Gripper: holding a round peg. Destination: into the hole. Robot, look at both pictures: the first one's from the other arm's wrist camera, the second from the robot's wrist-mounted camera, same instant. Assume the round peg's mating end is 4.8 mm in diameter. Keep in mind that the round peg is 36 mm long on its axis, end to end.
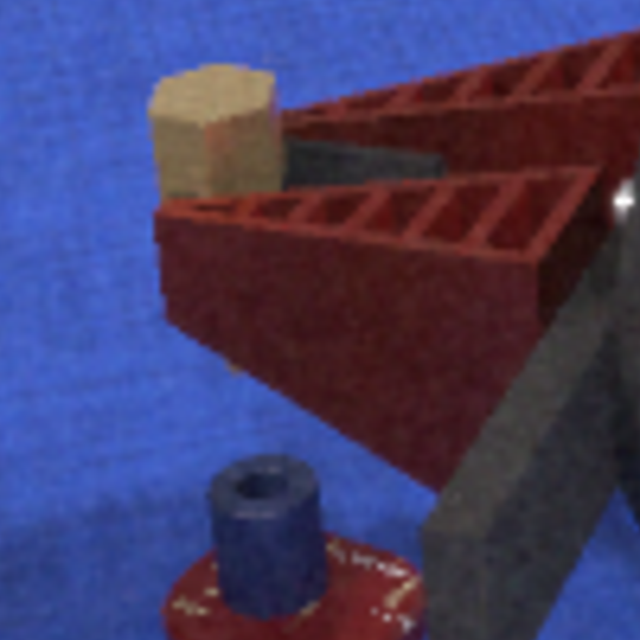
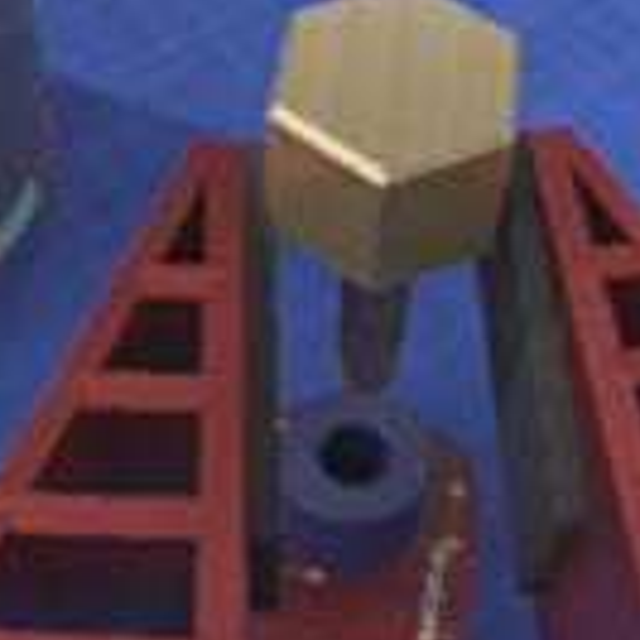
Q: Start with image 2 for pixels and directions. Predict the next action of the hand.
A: It's lined up and straight, so slide it straight in.
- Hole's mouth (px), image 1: x=261, y=483
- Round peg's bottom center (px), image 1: x=247, y=365
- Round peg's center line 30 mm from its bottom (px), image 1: x=218, y=139
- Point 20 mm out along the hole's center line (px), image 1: x=243, y=341
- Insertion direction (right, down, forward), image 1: [0.06, 0.92, 0.40]
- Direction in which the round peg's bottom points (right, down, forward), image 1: [0.06, 0.92, 0.40]
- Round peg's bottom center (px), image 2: x=366, y=368
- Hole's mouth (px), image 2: x=356, y=453
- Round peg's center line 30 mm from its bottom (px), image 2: x=392, y=137
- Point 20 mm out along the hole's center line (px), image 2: x=369, y=347
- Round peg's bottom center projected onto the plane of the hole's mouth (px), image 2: x=355, y=455
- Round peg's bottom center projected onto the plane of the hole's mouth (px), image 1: x=262, y=484
